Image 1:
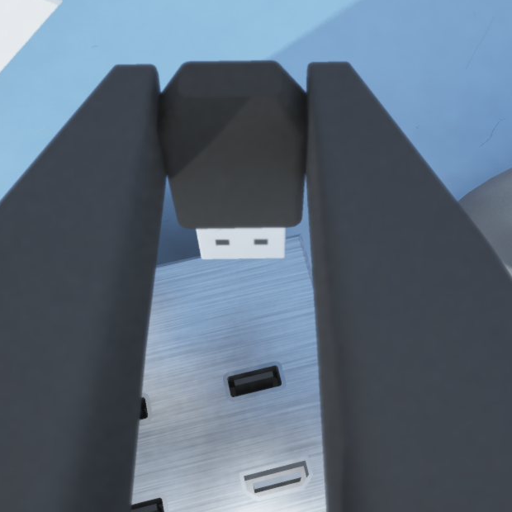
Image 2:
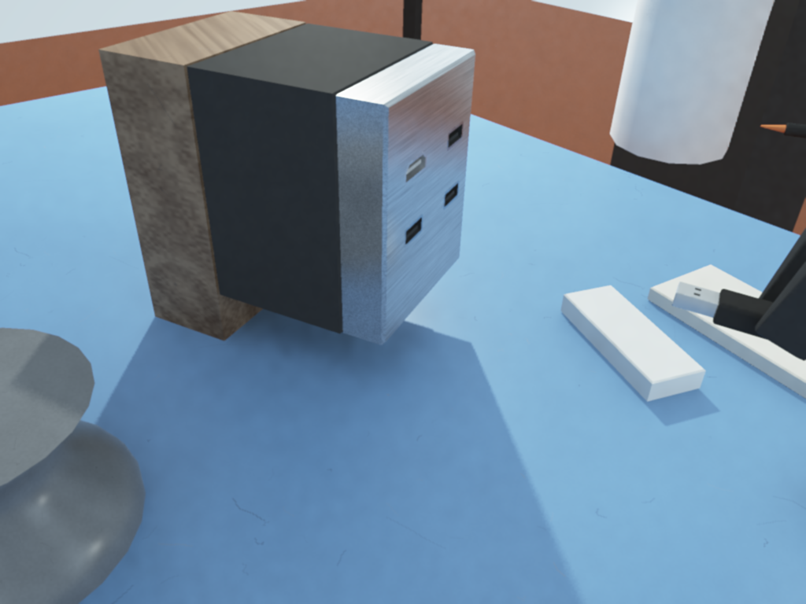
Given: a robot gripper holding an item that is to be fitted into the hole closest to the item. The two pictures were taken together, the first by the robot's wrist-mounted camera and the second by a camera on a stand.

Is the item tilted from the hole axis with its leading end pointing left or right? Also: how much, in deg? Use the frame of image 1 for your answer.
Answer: Right, 1°
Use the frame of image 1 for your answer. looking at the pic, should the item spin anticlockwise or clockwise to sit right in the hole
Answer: anticlockwise
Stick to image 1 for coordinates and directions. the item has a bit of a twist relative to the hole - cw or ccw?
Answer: cw
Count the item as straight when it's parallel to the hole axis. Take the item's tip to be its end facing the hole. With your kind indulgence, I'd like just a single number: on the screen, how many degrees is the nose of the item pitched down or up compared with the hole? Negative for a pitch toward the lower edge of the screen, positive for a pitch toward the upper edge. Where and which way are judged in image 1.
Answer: -2°
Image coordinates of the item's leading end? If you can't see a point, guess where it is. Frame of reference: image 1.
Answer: (243, 245)
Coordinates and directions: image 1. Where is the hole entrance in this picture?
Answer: (254, 381)
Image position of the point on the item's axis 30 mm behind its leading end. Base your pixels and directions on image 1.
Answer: (234, 130)
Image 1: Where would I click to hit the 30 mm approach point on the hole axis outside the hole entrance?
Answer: (253, 346)
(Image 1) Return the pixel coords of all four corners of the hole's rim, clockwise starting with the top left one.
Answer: (226, 376), (277, 364), (282, 385), (231, 397)
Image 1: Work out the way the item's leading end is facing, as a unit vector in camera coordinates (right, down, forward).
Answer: [0.00, 0.49, 0.87]
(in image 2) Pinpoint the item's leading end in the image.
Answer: (675, 293)
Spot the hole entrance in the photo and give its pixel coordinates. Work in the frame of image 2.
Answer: (413, 230)
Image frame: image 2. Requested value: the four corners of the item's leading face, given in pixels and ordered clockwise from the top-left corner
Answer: (679, 280), (676, 292), (671, 305), (675, 294)
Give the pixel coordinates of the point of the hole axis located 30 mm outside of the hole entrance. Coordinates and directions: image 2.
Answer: (495, 251)
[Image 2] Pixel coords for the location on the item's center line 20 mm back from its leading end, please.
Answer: (745, 313)
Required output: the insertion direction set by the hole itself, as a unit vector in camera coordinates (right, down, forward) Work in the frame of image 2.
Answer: [-0.90, -0.27, 0.36]
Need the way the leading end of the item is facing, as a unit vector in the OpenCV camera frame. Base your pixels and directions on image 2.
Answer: [-0.89, -0.30, 0.33]
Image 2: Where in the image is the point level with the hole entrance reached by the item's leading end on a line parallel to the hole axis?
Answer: (415, 227)
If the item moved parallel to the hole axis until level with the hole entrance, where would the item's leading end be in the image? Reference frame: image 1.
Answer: (250, 385)
